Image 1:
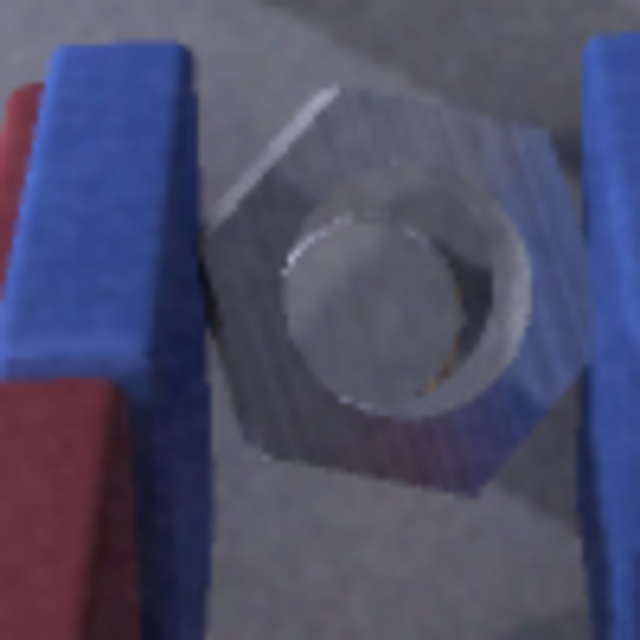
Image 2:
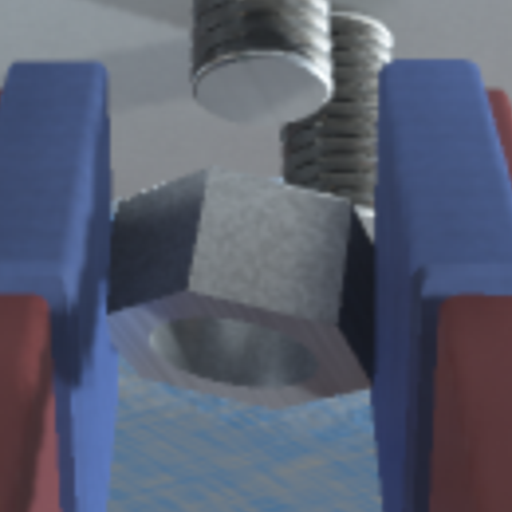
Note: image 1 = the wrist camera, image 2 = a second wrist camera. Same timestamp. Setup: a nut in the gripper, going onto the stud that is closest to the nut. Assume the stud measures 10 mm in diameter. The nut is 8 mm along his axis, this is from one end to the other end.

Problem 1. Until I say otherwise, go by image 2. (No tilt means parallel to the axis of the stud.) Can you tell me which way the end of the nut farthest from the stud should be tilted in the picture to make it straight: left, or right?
Right
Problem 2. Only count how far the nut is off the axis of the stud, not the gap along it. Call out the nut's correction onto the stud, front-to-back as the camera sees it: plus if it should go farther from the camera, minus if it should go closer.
-1.9 mm
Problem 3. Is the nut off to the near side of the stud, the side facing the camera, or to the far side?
far
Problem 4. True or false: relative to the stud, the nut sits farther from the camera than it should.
True
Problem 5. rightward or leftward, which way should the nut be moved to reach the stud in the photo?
rightward
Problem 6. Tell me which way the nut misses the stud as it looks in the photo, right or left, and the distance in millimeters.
Left, 0.7 millimeters
